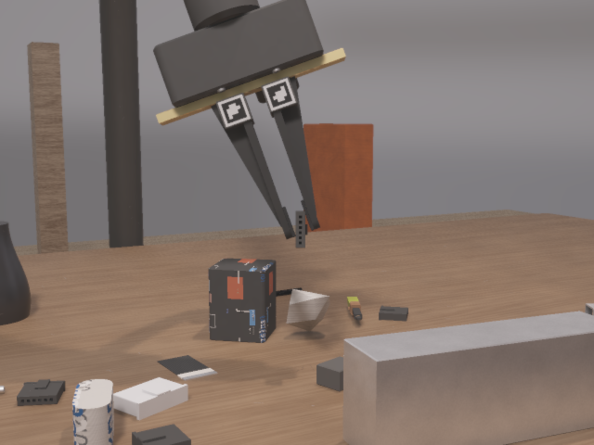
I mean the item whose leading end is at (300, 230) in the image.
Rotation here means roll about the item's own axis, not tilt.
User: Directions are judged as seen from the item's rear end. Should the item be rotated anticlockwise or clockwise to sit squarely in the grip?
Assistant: clockwise

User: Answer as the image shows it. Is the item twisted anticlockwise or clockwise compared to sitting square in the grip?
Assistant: clockwise

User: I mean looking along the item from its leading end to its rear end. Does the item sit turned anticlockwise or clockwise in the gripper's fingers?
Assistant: clockwise

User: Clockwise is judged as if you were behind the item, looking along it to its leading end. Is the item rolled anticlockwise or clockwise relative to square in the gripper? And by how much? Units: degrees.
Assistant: anticlockwise, 20°
